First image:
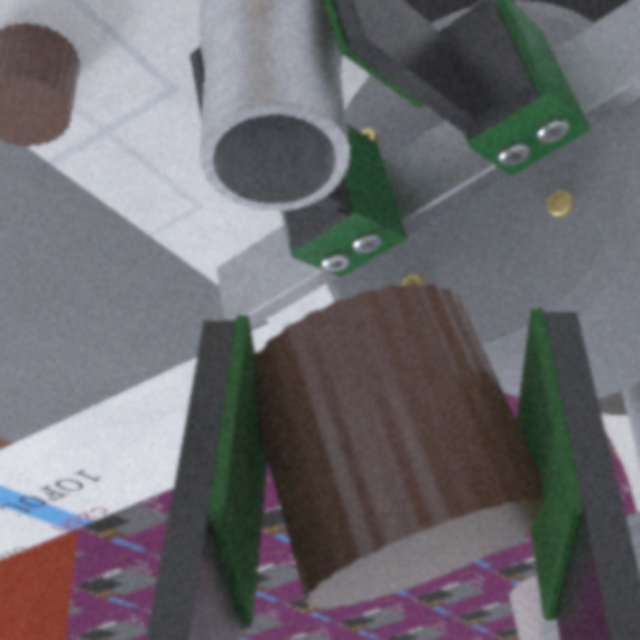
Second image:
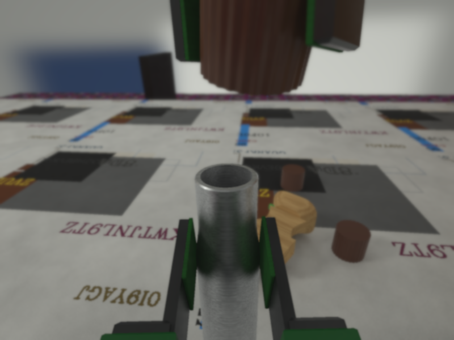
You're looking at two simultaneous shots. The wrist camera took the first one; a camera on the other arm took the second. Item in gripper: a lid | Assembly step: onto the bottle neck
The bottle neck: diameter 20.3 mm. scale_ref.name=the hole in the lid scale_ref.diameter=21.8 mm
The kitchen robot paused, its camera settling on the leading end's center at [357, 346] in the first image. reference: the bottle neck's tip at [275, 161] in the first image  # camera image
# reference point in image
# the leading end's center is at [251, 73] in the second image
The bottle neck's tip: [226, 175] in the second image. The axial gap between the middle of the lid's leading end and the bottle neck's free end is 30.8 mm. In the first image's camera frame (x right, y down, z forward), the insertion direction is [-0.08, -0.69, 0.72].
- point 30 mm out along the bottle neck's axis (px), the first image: [277, 346]
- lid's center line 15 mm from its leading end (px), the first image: [404, 477]
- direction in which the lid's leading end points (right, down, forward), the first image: [-0.32, -0.77, 0.55]
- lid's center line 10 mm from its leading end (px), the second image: [257, 28]
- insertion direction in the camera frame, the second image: [0.02, 0.91, 0.42]
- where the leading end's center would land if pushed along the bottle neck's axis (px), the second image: [249, 182]
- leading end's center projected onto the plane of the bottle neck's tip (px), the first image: [339, 157]
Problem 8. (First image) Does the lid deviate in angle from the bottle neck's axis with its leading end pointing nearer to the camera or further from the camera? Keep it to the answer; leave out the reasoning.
nearer
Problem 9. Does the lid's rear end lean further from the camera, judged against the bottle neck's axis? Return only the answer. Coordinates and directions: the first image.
yes
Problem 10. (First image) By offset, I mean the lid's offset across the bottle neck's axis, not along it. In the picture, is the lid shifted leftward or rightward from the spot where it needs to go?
It's shifted rightward.
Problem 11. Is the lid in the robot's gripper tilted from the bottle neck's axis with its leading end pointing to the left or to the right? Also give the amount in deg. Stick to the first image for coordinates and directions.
14° left
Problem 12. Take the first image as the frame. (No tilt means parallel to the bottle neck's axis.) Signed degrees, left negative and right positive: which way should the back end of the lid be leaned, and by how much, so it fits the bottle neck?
-14°
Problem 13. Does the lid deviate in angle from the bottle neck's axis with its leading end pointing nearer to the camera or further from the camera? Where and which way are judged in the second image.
further
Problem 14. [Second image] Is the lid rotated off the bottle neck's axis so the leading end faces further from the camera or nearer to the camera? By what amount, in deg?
17° further
